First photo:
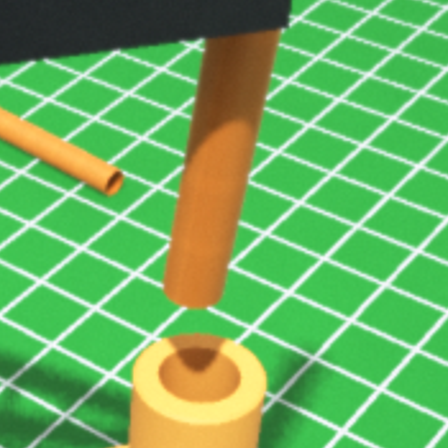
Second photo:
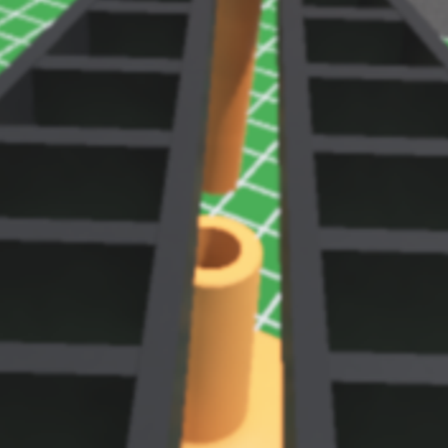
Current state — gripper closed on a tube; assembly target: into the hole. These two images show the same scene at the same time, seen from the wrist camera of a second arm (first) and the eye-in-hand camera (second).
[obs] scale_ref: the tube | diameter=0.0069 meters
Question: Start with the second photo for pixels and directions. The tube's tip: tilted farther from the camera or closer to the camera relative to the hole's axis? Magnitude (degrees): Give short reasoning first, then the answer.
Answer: If it were straight, the tube would be seen about 54° from end-on
It's seen about 58° from end-on
Its tail end leans 58 - 54 = 4° farther from the camera, so its tip points closer to the camera
=> closer, 4°

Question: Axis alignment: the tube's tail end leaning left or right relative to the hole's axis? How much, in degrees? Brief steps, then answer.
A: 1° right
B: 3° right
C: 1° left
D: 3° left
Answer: Tip at [214, 181]
20 mm back along its center line: [231, 56]
If it were straight, that would be at [222, 61]
The difference has a component of 8.4 px right
At about 7.17 px/mm, that's 8.4 / 7.17 = 1.2 mm
Its tail end leans asin(1.2 / 20) = 3° that way, so its tip points left
=> B

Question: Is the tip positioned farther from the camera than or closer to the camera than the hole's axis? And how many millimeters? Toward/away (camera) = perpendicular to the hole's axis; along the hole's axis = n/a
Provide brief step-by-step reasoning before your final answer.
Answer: The second photo: tip at [214, 181], hole at [210, 247]
The first photo: tip at [192, 287], hole at [199, 374]
Let g be the gap along the axis, d the offset away from the second photo's camera, and s the offset to the right in the second photo
s ≈ 0.0 mm
In the second photo it looks 9.1 mm out along the axis: 0.77 g + 0.64 d = 9.1
In the first photo it looks -1.7 mm across the axis (right is positive): 1.0 d - 0.04 s = -1.7
Solving: g = 13.2 mm, d = -1.7 mm
=> closer, 1.7 mm
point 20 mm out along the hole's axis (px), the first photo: [213, 241]
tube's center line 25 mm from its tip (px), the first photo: [229, 105]
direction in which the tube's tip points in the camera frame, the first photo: [-0.02, 0.68, 0.74]
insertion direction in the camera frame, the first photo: [0.04, 0.73, 0.68]
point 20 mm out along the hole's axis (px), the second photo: [217, 135]
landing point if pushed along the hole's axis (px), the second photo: [209, 255]
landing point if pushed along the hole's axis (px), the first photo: [185, 373]
